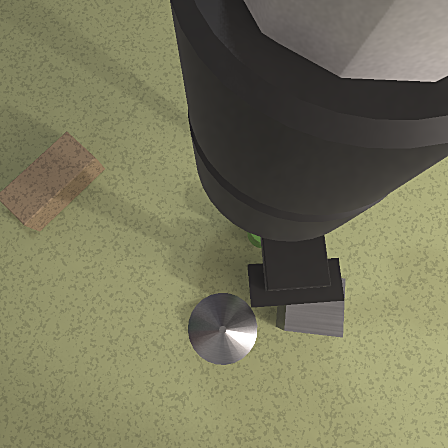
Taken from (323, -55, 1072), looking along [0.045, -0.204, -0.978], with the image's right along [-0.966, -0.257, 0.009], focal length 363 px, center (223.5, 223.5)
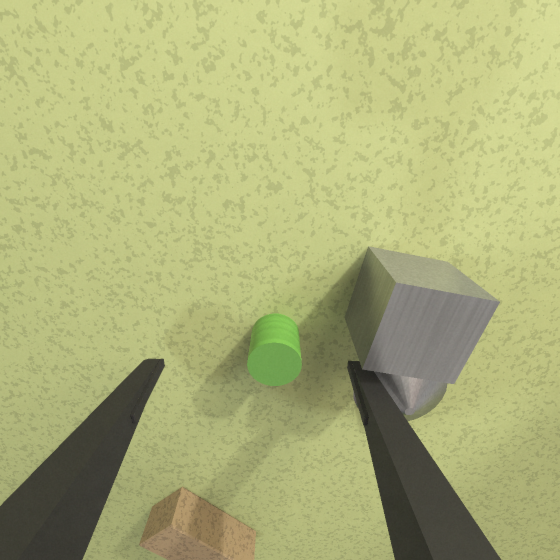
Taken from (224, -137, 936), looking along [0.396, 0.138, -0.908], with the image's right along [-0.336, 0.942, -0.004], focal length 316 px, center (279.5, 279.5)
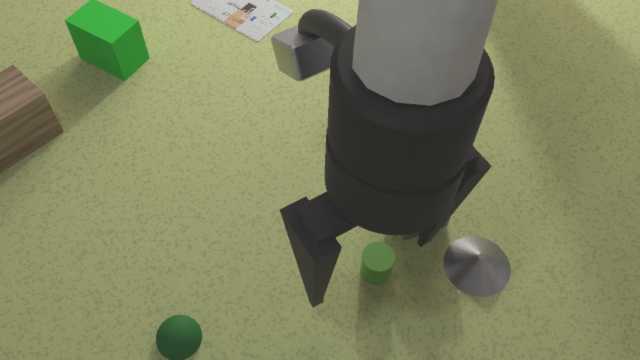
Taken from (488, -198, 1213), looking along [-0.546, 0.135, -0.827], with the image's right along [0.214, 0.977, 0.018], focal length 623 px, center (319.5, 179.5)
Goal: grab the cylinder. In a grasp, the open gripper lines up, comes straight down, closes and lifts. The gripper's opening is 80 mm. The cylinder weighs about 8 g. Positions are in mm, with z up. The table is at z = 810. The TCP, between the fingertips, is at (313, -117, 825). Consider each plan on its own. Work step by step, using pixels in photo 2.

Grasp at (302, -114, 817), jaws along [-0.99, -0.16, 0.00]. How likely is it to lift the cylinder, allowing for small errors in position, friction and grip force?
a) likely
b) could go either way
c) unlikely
Open fingertips: (257, 398) and (287, 250)
Their height above the table: 7 mm
Way in: clear.
The fingers overlap it by 15 mm from their tips.
Width at the pads: 22 mm
Once gripped, the pads press on it about 5° from head-on.
Weight: about 8 g
Center of mass: (274, 348), 3 mm horizontally from the middle of where it's gripped
The pads can hold that.
Answer: a

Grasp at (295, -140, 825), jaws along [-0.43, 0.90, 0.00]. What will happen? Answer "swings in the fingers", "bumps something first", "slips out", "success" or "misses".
Open fingertips: (120, 321) and (314, 303)
Their height above the table: 15 mm
Way in: clear.
Between the pads: nothing. They close 10 mm to the side of it.
Answer: misses

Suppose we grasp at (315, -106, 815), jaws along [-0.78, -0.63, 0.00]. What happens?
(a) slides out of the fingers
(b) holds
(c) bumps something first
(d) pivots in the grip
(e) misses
Open fingertips: (246, 284) and (302, 414)
Their height above the table: 5 mm
Way in: clear.
The fingers overlap it by 17 mm from their tips.
Width at the pads: 22 mm
Once gripped, the pads press on it head-on.
Weight: about 8 g
Center of mass: (274, 348), 2 mm horizontally from the middle of where it's gripped
The pads can hold that.
Answer: b

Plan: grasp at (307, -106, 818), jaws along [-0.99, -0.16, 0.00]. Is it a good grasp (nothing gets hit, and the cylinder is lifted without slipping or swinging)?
Open fingertips: (268, 410) and (301, 267)
Their height above the table: 8 mm
Way in: clear.
The fingers overlap it by 15 mm from their tips.
Width at the pads: 21 mm
Once gripped, the pads press on it about 10° from head-on.
Weight: about 8 g
Center of mass: (274, 348), 4 mm horizontally from the middle of where it's gripped
The pads can hold that.
Answer: Yes.

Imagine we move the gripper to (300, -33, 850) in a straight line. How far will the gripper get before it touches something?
Path of the gripper's tip: (256, 362) to (466, 437)
Height above the table: 15 mm to 40 mm
Nothing is in the way.
Answer: All the way
